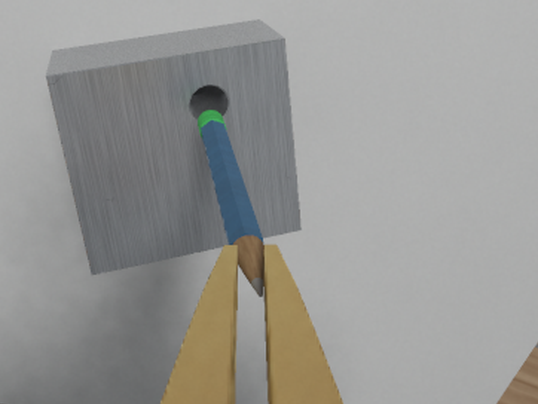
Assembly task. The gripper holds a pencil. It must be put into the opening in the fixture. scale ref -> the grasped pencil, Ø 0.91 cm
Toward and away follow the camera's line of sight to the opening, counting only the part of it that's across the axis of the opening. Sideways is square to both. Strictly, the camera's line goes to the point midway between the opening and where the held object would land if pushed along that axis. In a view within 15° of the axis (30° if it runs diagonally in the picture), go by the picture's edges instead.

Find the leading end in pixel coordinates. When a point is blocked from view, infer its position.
x=210, y=121

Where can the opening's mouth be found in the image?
x=209, y=104

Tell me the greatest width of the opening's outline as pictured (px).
39

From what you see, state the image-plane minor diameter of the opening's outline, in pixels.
37

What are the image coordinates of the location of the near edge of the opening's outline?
x=200, y=88

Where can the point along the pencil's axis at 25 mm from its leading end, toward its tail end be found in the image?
x=218, y=150

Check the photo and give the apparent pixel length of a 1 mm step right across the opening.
2.8

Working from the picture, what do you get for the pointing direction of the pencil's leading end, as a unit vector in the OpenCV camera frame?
[-0.17, -0.38, 0.91]

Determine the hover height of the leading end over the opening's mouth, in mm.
8

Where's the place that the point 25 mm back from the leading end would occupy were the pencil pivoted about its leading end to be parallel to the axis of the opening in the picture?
x=223, y=146

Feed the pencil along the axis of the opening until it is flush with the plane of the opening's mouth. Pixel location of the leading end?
x=206, y=113

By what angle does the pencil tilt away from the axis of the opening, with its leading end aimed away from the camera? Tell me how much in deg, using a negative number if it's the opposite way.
-1.0

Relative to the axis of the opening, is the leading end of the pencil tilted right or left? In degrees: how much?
4.3 degrees right

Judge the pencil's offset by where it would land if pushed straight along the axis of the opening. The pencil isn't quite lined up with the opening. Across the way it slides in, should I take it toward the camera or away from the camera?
toward

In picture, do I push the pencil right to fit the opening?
Yes

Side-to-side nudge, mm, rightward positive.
2 mm
